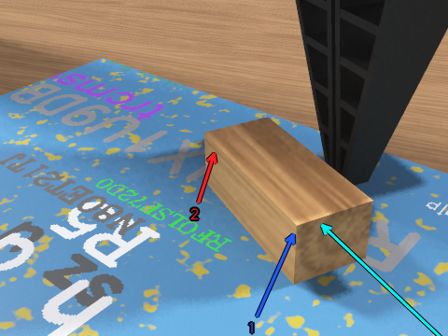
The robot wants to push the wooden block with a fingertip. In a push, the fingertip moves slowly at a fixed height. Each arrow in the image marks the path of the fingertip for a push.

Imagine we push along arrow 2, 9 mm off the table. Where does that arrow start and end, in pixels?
From (198, 202) to (214, 154)

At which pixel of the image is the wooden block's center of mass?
(279, 190)

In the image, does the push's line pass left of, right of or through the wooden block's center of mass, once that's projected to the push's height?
Left of it

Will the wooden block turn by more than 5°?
Yes
